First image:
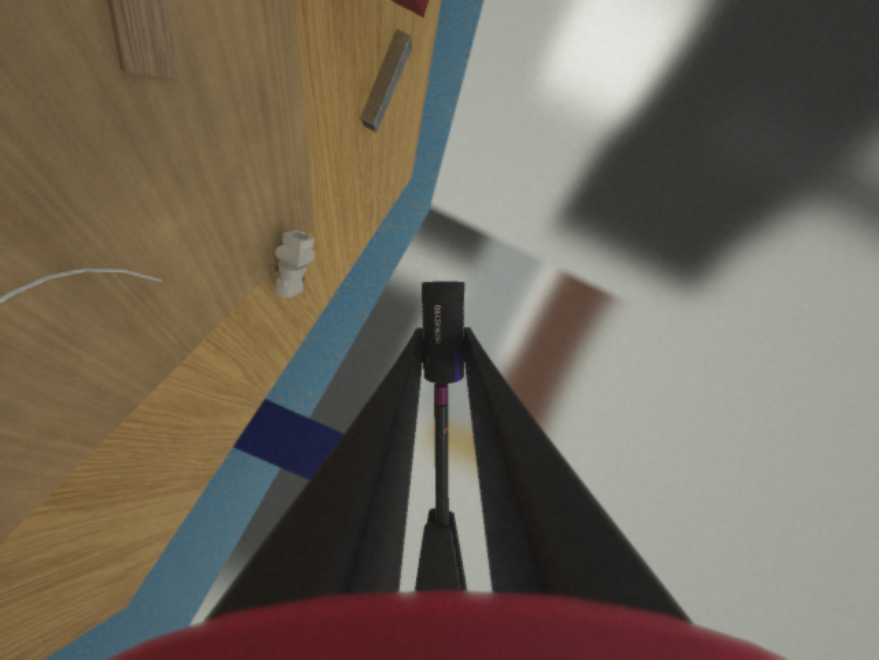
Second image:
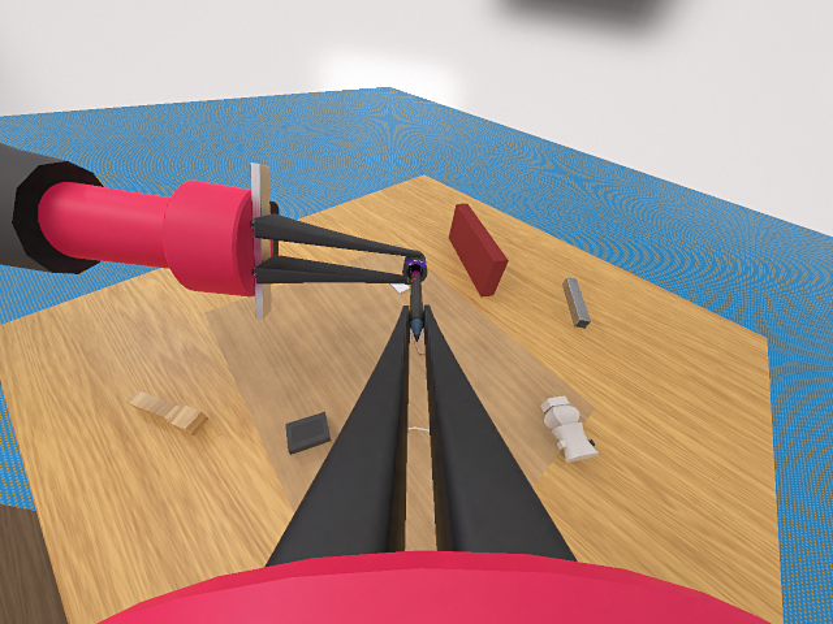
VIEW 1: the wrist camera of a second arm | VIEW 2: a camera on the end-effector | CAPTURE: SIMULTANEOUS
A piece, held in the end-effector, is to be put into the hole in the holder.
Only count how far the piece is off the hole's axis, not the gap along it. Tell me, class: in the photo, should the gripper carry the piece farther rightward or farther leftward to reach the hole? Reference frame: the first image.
It should carry it farther rightward.

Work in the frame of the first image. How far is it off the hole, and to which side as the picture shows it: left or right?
1.3 mm to the left

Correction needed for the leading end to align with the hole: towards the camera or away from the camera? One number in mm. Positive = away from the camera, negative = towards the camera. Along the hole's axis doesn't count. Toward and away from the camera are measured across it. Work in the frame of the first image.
-0.9

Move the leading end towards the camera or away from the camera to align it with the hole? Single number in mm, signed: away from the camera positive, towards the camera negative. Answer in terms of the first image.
-0.9
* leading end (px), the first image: [441, 383]
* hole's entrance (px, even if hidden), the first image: [443, 375]
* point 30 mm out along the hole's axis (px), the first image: [444, 431]
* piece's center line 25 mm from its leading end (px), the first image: [441, 428]
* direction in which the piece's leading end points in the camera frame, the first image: [-0.01, -0.97, -0.23]
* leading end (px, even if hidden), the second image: [415, 275]
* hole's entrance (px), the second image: [414, 272]
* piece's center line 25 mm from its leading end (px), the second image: [416, 284]
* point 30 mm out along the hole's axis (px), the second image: [414, 282]
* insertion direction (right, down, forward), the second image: [0.00, -0.37, 0.93]
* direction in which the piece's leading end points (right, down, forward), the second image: [-0.01, -0.37, 0.93]
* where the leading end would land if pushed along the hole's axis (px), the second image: [415, 274]
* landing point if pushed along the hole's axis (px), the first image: [441, 375]
